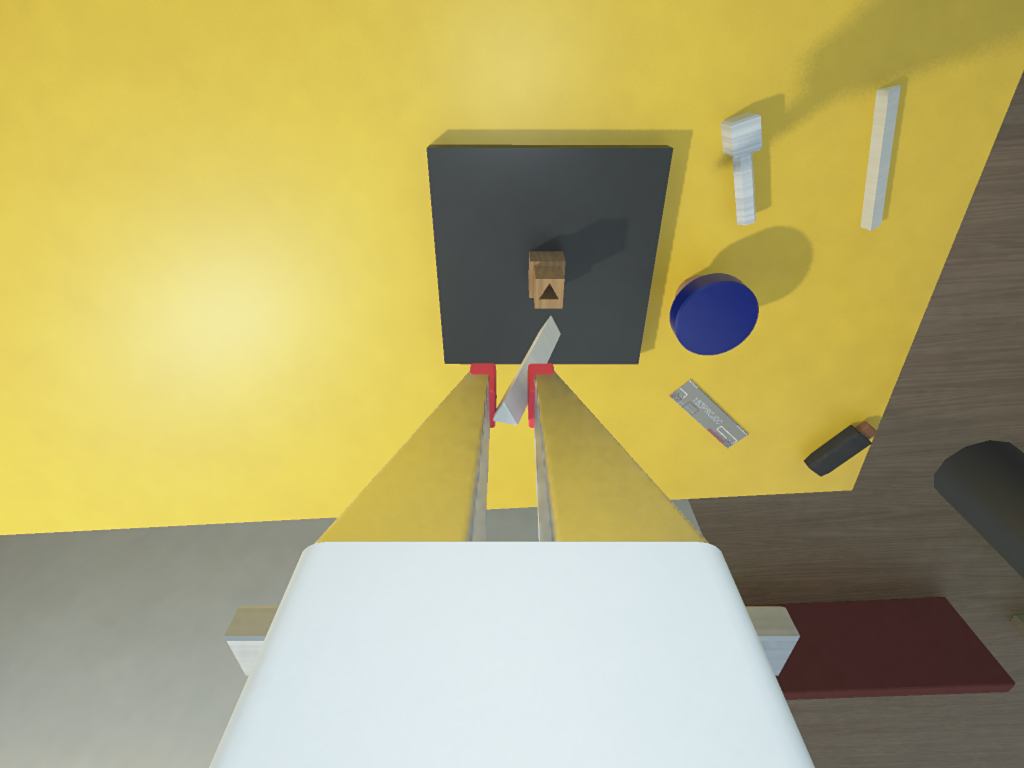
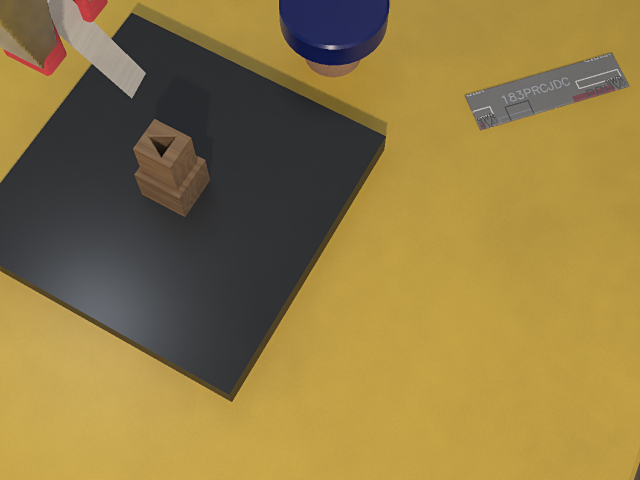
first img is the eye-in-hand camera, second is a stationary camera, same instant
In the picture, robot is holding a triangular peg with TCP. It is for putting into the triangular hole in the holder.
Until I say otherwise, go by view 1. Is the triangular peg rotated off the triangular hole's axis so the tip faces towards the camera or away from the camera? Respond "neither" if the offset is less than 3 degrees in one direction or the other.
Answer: Away
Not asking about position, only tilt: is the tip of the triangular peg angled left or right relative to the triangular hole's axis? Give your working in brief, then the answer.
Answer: Tip at (550,326)
50 mm back along its center line: (515,392)
If it were straight, that would be at (561,397)
The difference has a component of 44.2 px left
At about 3.24 px/mm, that's 44.2 / 3.24 = 13.6 mm
Its back end leans asin(13.6 / 50) = 16° that way, so its tip points right
=> Right
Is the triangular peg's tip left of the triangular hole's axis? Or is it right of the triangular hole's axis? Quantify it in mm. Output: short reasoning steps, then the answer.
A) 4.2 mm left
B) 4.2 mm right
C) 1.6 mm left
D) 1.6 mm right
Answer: Tip at (550,326), triangular hole at (549,294)
Gap along the axis ≈ 38.3 mm
Pushed straight in, it lands at (545,289)
Its miss has a component of 3.5 px left
Scale that way ≈ 2.19 px/mm
Offset = 3.5 / 2.19 = 1.6 mm
=> C
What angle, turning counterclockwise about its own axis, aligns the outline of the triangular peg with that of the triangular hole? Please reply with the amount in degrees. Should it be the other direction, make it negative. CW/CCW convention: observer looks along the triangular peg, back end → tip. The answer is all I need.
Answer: 0
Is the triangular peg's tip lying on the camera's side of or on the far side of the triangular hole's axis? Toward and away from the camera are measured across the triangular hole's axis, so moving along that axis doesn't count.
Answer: Camera's side
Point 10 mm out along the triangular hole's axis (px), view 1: (550,302)
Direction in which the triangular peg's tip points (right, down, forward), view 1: [0.28, -0.51, 0.81]
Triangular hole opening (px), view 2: (162,143)
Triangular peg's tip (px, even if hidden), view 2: (132,82)
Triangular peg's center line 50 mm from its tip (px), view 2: (62,18)
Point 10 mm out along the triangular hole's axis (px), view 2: (157,128)
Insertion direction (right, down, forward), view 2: [0.00, 0.39, 0.92]
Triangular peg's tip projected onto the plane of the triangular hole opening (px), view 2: (153,145)
